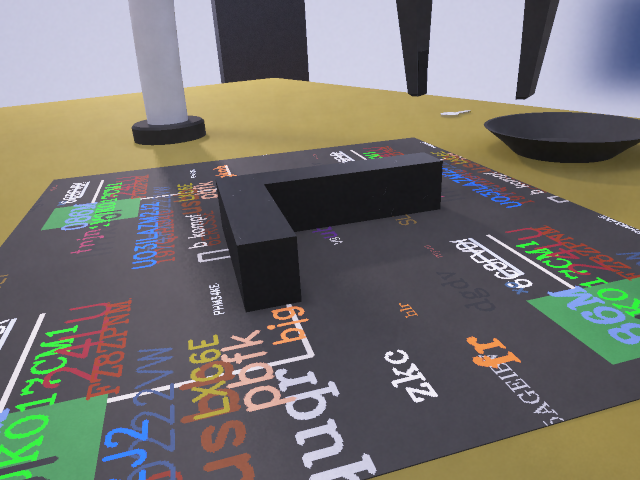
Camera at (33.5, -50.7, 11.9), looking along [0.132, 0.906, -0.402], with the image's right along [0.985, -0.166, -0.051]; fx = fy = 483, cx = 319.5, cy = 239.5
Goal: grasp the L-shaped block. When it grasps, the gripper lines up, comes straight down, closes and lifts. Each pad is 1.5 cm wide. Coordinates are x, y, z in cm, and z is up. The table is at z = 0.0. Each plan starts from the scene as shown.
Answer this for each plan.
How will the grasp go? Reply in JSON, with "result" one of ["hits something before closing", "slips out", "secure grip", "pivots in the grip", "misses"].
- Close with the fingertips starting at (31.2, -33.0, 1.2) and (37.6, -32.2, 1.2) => {"result": "misses"}
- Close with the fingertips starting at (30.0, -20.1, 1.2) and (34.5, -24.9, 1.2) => {"result": "hits something before closing"}
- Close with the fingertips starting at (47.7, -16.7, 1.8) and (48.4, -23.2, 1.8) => {"result": "misses"}
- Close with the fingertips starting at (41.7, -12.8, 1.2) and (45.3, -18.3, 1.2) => {"result": "hits something before closing"}
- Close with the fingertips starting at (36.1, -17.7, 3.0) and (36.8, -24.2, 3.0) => {"result": "secure grip"}
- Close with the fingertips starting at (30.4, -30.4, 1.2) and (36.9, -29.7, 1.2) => {"result": "secure grip"}
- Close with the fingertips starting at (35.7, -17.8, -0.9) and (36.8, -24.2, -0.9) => {"result": "hits something before closing"}
